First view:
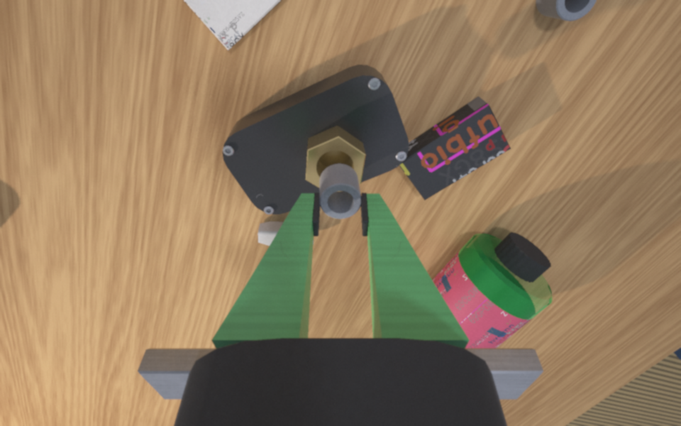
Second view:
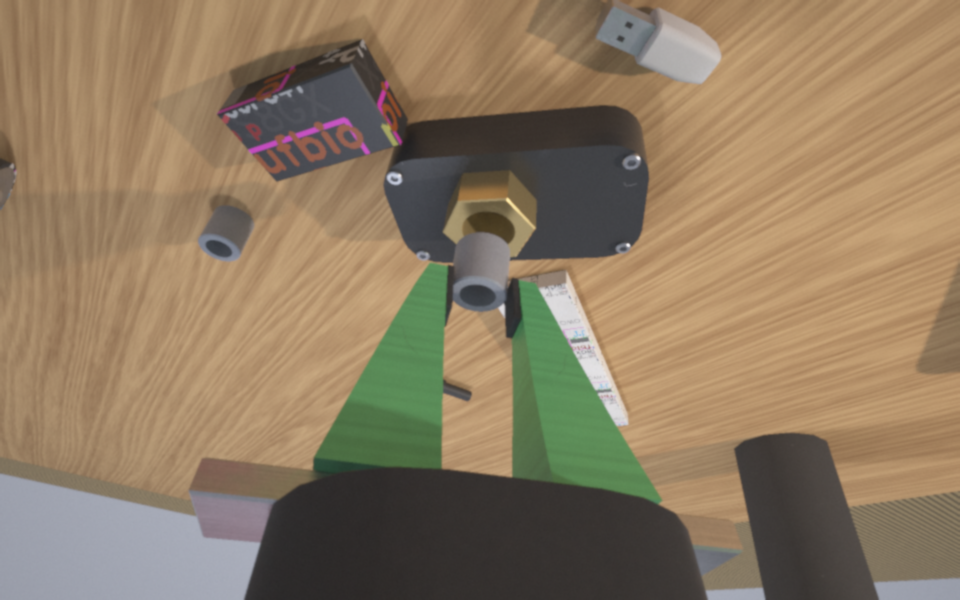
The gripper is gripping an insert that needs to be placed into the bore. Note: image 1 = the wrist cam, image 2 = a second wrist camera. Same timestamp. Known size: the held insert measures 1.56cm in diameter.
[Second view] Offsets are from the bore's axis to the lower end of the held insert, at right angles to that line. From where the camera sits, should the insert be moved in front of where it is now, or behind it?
behind
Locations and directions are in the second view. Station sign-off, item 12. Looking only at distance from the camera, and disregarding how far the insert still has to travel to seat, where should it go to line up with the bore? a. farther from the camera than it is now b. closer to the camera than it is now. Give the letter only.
a
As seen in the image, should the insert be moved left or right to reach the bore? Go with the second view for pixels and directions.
Right
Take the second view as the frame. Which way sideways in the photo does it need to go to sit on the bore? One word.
right
